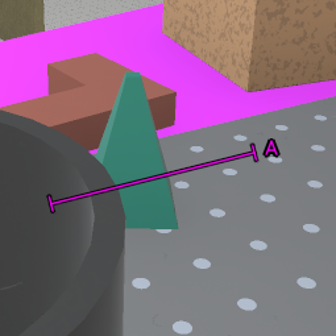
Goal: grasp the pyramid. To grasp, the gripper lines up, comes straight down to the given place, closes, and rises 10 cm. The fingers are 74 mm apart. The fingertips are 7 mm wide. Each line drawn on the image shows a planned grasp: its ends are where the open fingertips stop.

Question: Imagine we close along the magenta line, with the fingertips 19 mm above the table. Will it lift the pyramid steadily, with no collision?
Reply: No
